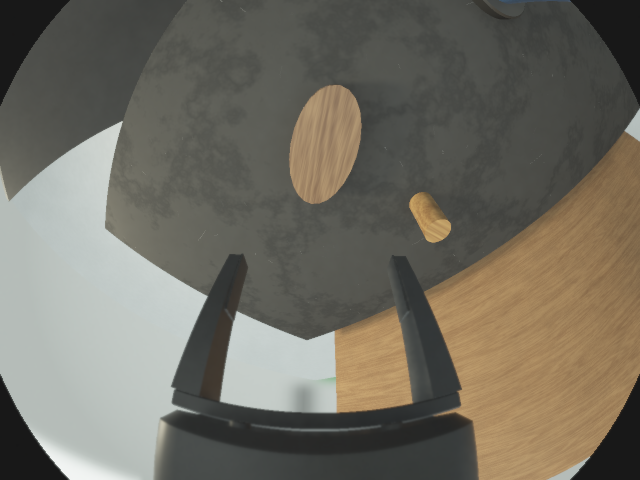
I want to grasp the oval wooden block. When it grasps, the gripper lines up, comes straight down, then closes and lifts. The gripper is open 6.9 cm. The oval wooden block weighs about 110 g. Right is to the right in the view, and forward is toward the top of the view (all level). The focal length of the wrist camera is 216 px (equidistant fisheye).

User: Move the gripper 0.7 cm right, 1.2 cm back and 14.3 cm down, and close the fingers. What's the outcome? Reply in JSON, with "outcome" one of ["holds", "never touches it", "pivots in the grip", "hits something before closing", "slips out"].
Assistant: {"outcome": "hits something before closing"}

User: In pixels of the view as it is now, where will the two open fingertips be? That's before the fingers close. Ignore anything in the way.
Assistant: (292, 164) and (358, 165)
